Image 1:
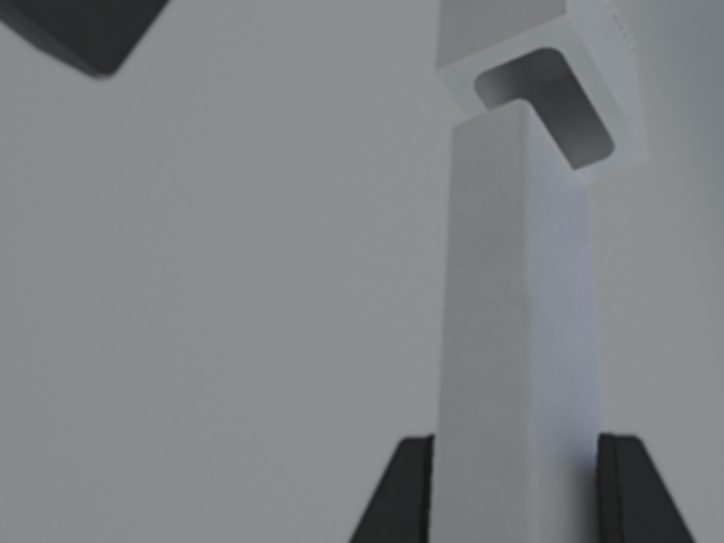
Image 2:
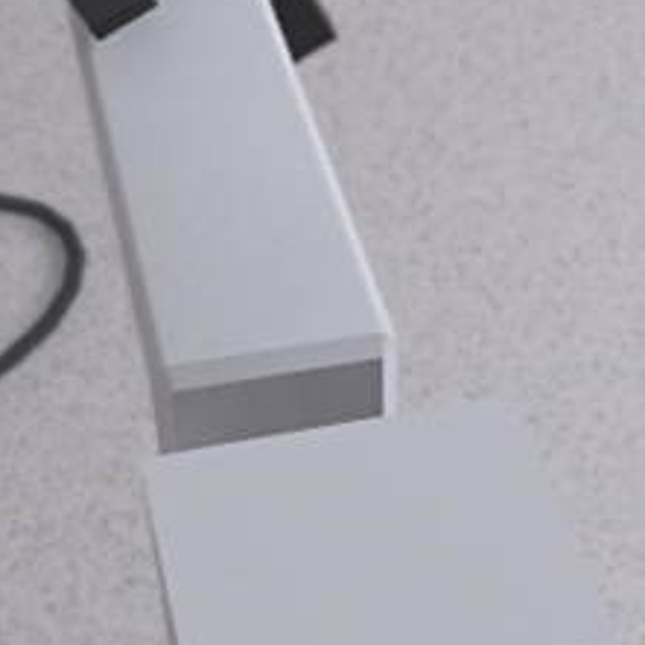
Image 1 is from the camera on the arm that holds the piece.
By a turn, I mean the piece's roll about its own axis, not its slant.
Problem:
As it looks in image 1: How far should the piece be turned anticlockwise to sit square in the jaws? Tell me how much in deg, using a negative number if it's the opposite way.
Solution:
-27
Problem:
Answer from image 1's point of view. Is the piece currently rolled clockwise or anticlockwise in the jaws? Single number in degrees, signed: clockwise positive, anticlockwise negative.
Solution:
-27
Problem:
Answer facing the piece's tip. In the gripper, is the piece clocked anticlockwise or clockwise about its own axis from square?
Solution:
clockwise
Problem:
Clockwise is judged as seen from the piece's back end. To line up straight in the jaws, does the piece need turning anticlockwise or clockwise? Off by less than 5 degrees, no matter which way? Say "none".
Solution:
clockwise
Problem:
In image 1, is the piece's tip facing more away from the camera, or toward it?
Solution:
away
